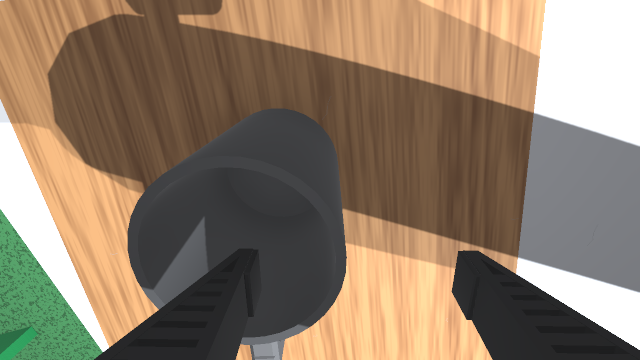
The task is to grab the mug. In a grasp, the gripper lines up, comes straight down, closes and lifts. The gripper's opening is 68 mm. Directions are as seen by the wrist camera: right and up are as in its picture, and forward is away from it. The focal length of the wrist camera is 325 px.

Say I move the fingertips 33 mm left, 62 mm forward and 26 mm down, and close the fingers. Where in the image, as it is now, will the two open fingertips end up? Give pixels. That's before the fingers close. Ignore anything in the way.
(220, 286) and (345, 287)

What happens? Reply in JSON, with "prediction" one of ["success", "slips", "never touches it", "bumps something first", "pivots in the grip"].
{"prediction": "success"}
